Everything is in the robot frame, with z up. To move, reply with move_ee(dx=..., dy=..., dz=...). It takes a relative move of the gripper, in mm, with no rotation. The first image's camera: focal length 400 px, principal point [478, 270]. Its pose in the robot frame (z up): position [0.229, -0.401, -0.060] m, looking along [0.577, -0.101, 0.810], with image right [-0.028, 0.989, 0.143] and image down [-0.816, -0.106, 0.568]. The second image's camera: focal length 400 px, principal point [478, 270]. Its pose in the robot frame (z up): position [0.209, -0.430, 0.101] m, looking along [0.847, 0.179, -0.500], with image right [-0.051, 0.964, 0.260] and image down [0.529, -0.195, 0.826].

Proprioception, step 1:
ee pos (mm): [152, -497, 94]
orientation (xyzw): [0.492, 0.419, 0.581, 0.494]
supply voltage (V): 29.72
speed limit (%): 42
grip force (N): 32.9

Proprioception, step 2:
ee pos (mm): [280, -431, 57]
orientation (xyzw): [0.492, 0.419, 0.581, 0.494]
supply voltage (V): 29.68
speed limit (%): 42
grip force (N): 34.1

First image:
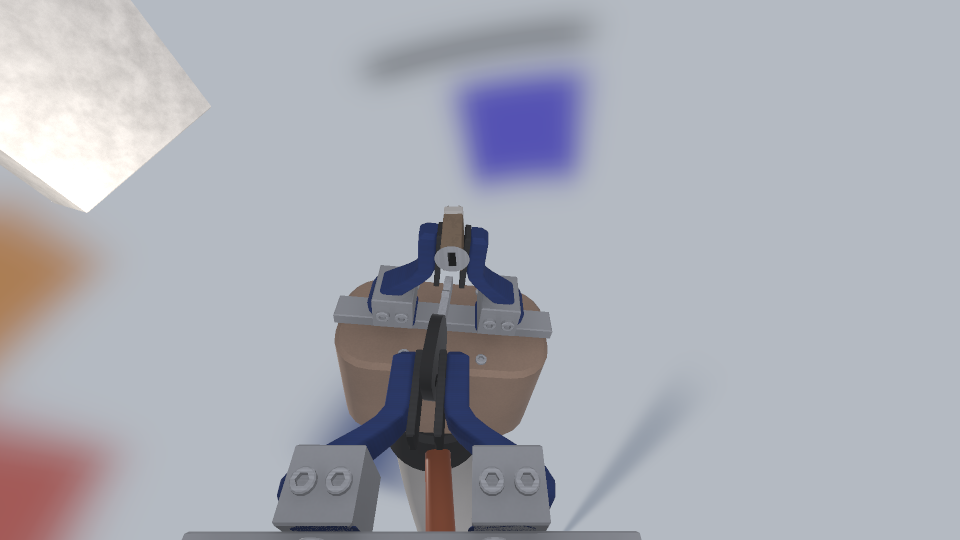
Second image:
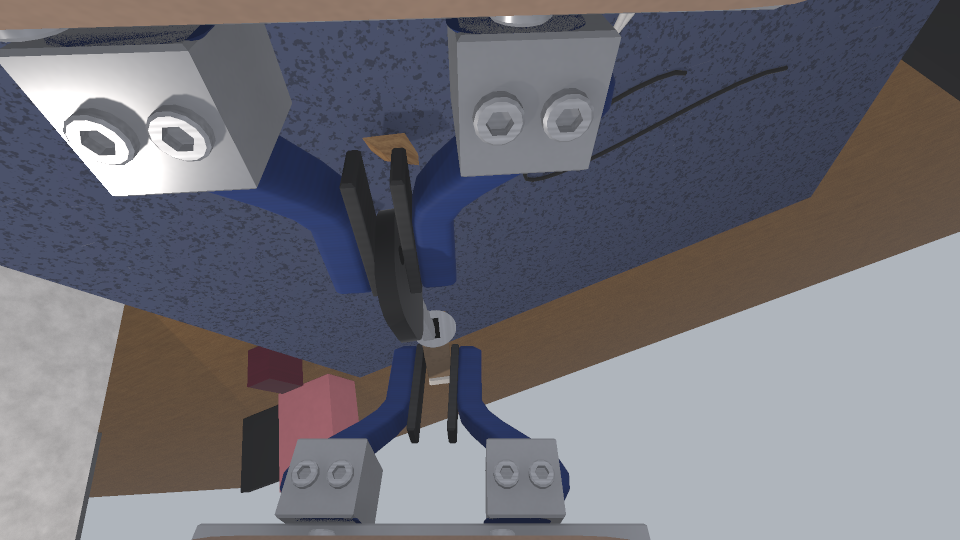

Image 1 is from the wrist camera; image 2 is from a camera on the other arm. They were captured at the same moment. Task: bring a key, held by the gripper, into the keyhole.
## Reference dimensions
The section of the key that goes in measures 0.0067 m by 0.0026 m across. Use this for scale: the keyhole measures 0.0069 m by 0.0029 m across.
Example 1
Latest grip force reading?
34.1 N

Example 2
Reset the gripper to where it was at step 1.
move_ee(dx=-128, dy=-66, dz=37)
